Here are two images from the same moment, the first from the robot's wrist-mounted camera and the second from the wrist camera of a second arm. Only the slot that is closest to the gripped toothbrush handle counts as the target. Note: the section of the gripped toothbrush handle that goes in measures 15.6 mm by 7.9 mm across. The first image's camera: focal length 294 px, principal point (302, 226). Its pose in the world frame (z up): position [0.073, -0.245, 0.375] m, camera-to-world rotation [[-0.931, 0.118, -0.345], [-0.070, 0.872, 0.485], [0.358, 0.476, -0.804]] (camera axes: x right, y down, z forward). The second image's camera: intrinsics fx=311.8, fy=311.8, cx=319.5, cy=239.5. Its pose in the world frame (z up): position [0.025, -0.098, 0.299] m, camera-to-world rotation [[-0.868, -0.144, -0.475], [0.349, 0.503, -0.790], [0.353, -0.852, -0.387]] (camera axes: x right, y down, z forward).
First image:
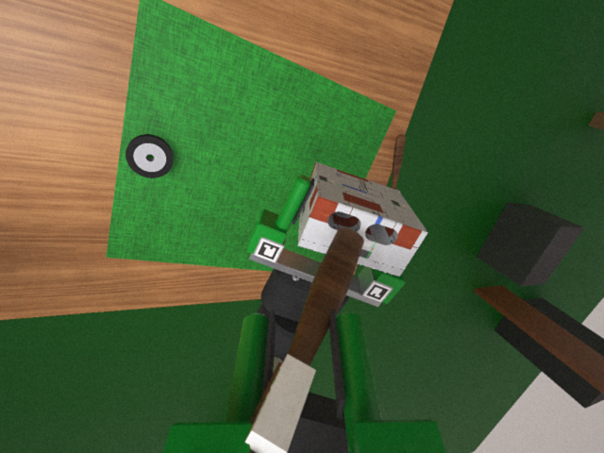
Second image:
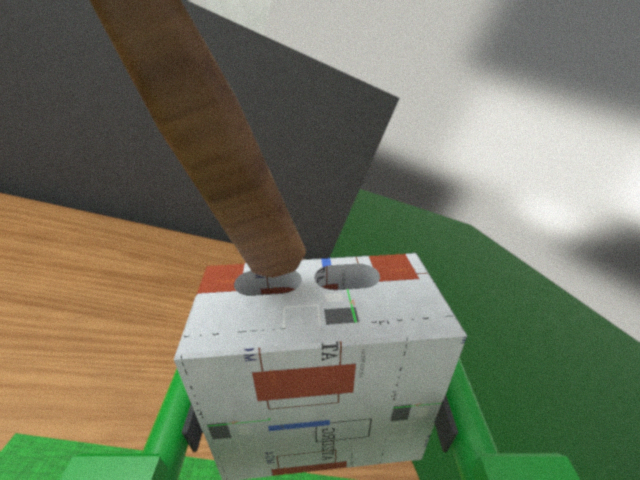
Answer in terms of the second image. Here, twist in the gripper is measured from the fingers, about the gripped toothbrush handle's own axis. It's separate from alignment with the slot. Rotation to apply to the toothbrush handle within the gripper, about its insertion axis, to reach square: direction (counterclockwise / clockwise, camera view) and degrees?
counterclockwise, 19.8°

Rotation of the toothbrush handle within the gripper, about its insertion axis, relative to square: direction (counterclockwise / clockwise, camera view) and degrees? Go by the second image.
clockwise, 19.8°

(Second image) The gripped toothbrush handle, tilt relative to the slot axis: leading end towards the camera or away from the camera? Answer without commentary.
away

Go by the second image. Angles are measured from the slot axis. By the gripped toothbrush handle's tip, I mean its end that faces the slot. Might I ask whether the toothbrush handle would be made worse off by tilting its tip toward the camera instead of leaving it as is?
No

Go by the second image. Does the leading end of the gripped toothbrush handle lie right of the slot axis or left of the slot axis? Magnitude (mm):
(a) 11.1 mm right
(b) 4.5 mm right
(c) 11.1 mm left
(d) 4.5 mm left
b

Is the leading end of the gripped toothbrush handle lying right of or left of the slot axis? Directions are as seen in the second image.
right

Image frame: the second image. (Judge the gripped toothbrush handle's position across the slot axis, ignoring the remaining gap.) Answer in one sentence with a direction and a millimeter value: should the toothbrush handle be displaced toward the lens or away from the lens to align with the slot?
It should be displaced 2.6 mm away from the lens.

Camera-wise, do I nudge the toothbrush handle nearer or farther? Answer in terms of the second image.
farther

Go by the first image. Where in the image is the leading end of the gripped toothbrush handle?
(351, 233)

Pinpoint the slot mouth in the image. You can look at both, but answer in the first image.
(344, 222)

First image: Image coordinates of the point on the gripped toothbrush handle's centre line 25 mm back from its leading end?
(341, 259)

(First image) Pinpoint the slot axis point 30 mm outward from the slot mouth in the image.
(350, 252)

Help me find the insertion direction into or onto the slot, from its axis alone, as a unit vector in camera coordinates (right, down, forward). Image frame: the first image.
[0.02, -0.48, 0.87]

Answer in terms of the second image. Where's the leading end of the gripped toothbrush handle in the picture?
(283, 268)

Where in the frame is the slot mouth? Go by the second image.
(268, 281)

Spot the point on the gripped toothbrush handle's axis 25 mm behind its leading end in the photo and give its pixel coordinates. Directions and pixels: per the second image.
(242, 194)

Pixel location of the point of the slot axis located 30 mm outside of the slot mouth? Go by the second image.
(256, 182)

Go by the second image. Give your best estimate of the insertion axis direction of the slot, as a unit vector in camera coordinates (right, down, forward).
[0.00, 0.84, 0.54]

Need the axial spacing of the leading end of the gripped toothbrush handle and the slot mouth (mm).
5.9

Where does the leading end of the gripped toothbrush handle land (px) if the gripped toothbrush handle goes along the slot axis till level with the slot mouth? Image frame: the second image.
(284, 285)

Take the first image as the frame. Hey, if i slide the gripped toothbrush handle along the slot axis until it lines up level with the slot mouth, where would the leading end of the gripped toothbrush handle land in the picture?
(350, 228)
